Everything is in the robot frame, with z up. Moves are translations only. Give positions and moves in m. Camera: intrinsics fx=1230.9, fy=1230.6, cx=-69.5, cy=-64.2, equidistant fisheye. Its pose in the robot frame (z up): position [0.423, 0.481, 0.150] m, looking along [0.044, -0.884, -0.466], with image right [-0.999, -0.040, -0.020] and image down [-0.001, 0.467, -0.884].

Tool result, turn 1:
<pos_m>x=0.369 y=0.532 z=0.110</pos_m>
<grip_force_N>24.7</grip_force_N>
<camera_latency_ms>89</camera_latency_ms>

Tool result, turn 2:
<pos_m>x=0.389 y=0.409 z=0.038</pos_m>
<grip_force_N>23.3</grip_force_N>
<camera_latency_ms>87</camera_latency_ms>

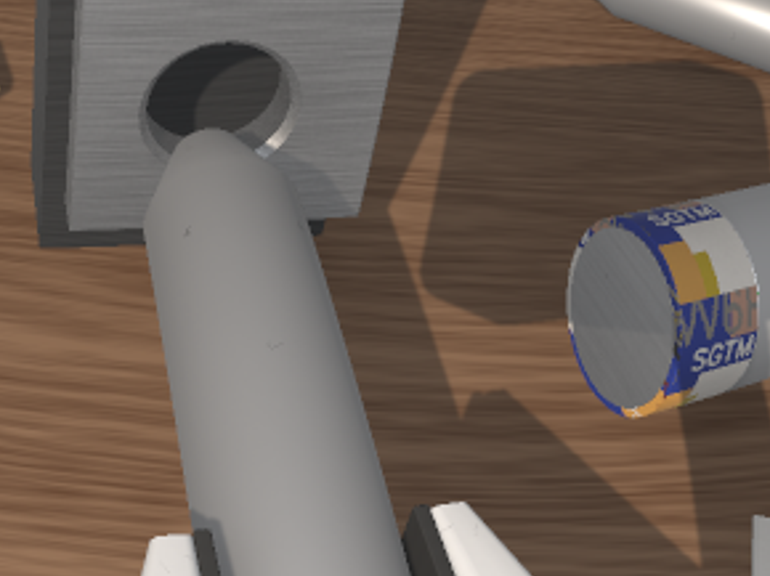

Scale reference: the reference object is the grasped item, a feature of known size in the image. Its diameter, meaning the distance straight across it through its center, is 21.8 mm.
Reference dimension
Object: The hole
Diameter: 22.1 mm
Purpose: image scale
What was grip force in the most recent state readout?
23.3 N

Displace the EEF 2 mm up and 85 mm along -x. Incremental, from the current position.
x=-0.085 y=0.000 z=0.002

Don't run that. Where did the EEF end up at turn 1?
x=0.369 y=0.532 z=0.110
